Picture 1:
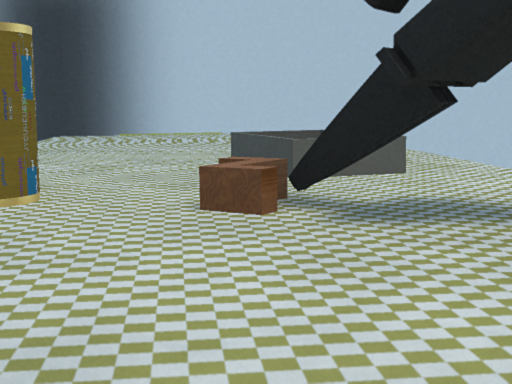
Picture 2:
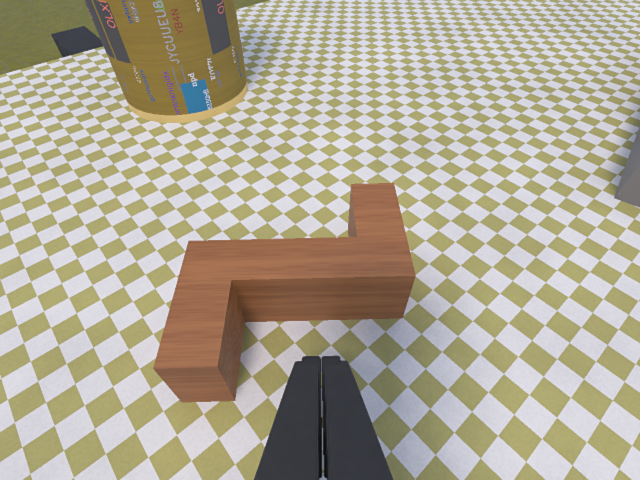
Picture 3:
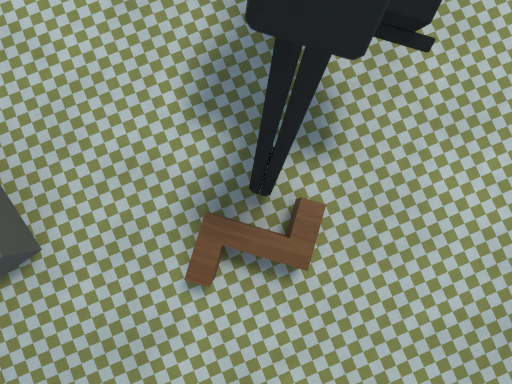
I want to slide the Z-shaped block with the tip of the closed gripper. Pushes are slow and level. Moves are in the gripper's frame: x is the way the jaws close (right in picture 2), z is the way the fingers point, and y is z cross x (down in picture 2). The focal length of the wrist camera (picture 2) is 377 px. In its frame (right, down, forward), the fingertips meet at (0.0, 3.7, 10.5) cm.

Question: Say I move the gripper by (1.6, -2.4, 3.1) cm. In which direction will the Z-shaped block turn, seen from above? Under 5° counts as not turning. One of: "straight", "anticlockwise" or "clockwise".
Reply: anticlockwise

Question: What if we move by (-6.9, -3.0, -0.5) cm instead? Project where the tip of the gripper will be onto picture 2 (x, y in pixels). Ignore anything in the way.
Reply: (41, 279)

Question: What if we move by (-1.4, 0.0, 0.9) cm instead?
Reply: (274, 356)
